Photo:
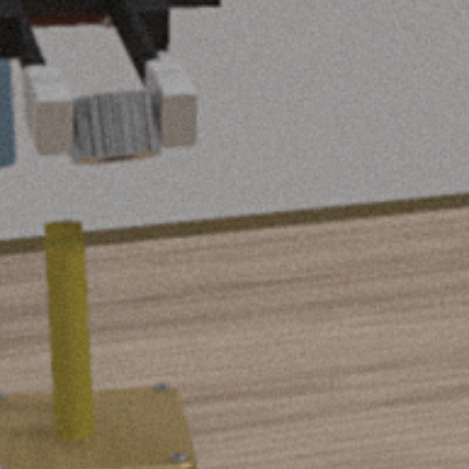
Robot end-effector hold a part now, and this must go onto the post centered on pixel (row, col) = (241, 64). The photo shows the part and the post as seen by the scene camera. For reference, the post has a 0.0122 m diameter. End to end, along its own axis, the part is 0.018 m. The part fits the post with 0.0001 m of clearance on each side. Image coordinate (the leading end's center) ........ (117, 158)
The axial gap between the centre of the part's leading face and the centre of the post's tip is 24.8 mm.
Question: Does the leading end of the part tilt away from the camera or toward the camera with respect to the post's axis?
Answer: Toward
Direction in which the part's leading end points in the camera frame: [0.12, 0.99, 0.01]
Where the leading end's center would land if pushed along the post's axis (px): (120, 239)
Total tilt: 15°
